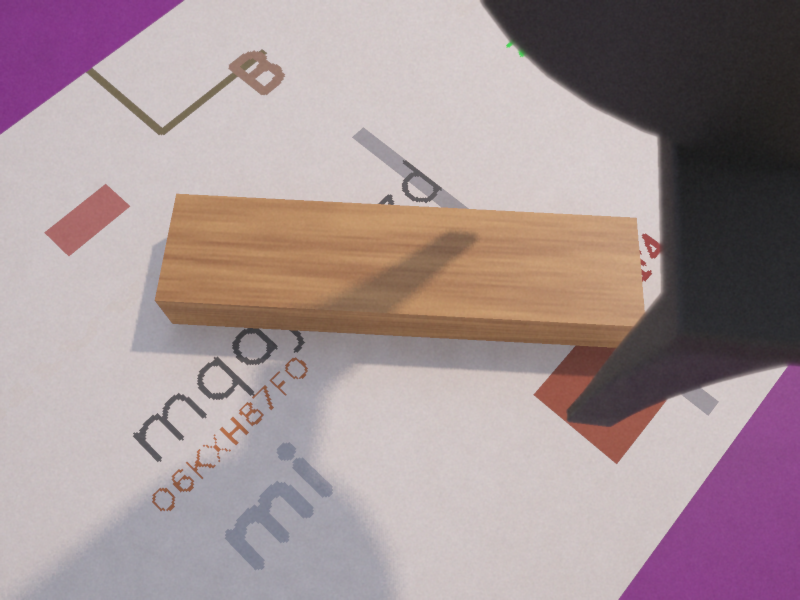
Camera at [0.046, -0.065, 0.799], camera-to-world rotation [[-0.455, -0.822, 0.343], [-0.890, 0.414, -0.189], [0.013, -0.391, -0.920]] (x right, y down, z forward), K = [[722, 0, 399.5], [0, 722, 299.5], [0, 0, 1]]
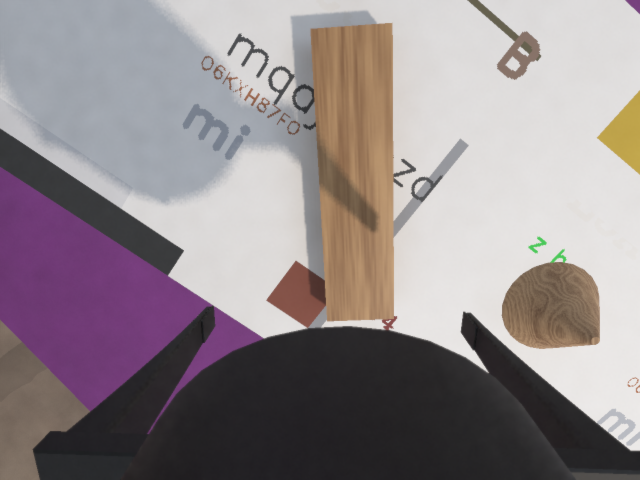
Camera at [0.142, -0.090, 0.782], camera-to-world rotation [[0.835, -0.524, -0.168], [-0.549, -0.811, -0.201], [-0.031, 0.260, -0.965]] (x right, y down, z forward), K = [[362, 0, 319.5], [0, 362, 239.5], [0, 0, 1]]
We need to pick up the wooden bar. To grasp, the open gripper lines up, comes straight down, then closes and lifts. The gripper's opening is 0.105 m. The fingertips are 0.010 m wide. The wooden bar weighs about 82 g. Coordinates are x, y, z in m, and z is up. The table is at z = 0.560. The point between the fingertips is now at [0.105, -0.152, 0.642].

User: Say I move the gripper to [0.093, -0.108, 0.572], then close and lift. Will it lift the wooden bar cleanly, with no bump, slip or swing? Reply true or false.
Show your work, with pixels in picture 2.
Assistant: Open fingertips: [190, 216] and [367, 218]
Their height above the table: 0.012 m
Way in: a finger hits the wooden bar at [368, 230].
Answer: false

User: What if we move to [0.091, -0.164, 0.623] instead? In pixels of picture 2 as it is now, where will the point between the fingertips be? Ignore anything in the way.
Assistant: [326, 335]

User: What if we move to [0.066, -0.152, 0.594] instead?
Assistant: [277, 313]
